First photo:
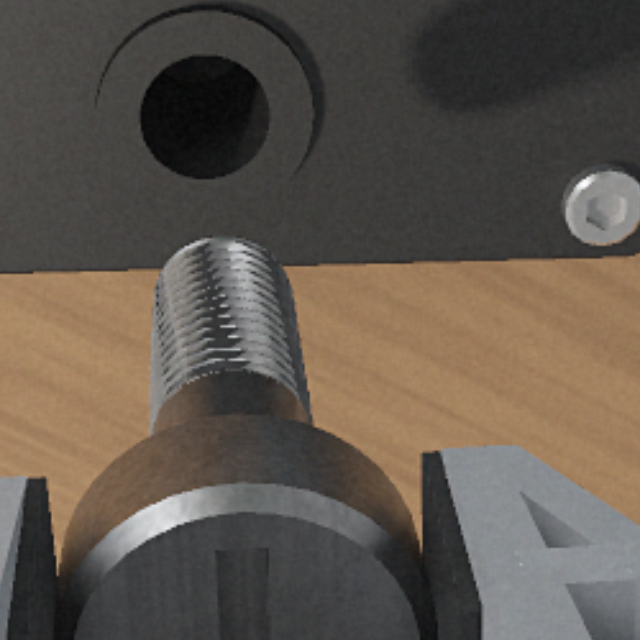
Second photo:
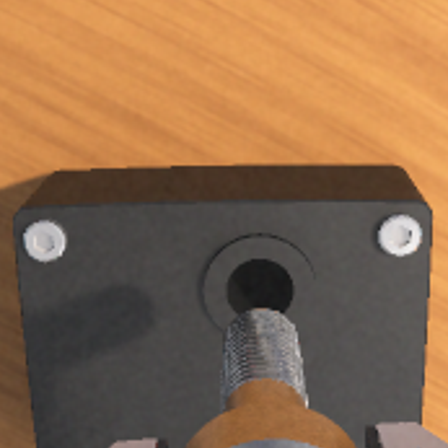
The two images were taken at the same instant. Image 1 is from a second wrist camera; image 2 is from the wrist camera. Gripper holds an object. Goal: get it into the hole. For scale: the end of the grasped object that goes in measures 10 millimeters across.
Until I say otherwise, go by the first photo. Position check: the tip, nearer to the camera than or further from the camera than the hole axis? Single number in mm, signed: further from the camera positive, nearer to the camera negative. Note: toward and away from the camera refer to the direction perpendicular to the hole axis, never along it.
3
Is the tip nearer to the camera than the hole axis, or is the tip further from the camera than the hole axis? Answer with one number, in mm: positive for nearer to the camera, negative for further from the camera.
-3
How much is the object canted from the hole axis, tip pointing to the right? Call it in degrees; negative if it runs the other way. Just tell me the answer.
1
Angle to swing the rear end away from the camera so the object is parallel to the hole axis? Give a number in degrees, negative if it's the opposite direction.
2
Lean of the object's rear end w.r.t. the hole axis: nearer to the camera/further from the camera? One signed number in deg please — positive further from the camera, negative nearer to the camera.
-2
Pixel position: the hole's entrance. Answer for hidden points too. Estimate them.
(204, 118)
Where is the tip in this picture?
(222, 297)
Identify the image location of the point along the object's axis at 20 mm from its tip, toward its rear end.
(231, 428)
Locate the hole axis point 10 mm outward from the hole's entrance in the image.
(209, 160)
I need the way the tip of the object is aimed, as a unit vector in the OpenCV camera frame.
[-0.02, -0.46, 0.89]
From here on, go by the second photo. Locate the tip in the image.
(260, 341)
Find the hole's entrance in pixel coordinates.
(259, 290)
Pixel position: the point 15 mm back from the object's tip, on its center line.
(263, 391)
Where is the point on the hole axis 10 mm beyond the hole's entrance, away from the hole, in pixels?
(260, 312)
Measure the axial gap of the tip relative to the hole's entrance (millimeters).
29
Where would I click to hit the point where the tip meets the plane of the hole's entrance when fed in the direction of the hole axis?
(259, 273)
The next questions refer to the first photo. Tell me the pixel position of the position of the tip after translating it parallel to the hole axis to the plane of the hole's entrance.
(206, 151)
